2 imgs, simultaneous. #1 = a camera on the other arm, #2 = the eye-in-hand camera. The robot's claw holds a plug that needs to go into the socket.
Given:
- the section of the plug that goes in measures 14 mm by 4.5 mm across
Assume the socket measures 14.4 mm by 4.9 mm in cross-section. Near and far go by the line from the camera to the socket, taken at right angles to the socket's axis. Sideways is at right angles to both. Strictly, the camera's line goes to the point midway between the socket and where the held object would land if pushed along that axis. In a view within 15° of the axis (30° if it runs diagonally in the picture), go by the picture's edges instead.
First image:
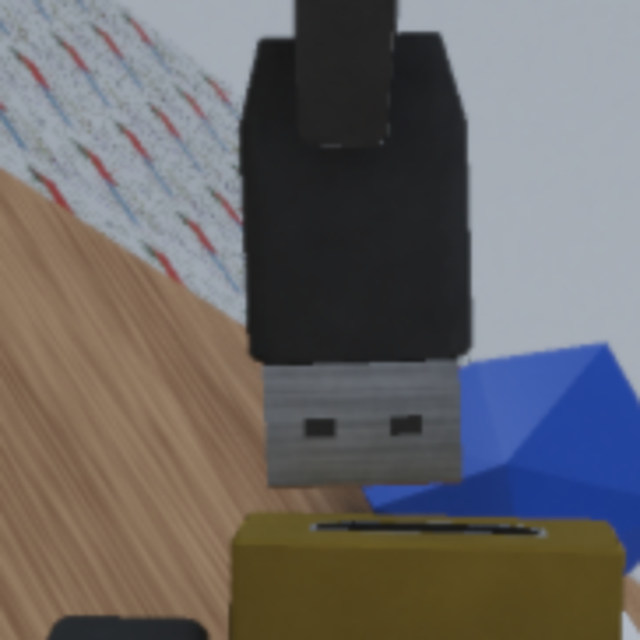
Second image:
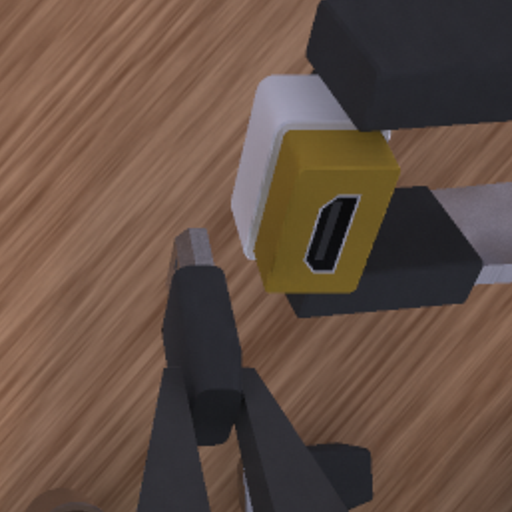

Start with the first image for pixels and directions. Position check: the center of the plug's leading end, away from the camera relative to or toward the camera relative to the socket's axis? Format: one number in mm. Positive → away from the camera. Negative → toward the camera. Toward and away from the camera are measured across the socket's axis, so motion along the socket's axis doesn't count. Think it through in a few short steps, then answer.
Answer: The first image: tip at [365, 483], socket at [428, 528]
The second image: tip at [184, 260], socket at [329, 235]
Let g be the gap along the axis, d the offset away from the first image's camera, and s the offset to the right in the first image
s ≈ -4.3 mm
In the first image it looks 3.1 mm out along the axis: 0.99 g + 0.12 d = 3.1
In the second image it looks -21.3 mm across the axis (right is positive): -0.87 d + 0.49 s = -21.3
Solving: g = 0.5 mm, d = 22.1 mm
So: +22.1
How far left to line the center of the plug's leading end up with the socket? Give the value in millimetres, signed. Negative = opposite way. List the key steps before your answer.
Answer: Tip at [365, 483], socket at [428, 528]
Gap along the axis ≈ 0.5 mm
Pushed straight in, it lands at [365, 490]
Its miss has a component of 63.2 px left
Scale that way ≈ 14.58 px/mm
Offset = 63.2 / 14.58 = 4.3 mm
So: -4.3
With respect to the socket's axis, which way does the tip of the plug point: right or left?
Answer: right
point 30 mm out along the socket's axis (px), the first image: [440, 46]
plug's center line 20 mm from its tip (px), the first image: [355, 201]
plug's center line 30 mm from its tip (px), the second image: [211, 411]
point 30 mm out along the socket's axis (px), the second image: [384, 377]
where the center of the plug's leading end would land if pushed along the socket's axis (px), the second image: [183, 258]
